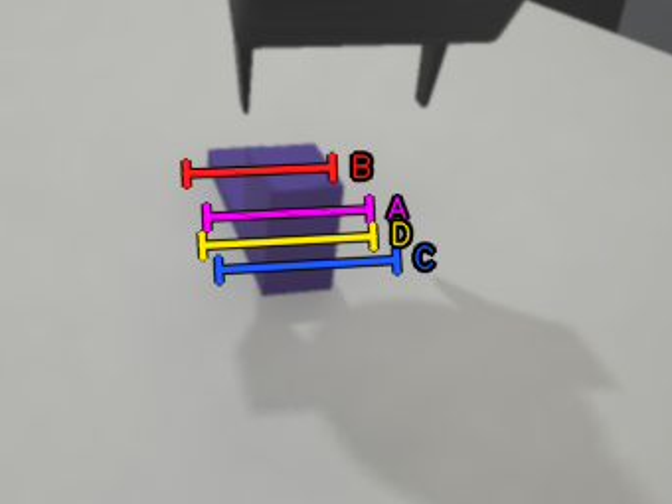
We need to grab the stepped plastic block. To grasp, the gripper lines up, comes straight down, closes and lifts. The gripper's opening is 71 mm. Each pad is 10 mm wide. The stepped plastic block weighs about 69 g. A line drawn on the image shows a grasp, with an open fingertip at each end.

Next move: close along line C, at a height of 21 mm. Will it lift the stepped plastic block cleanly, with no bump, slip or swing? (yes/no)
no
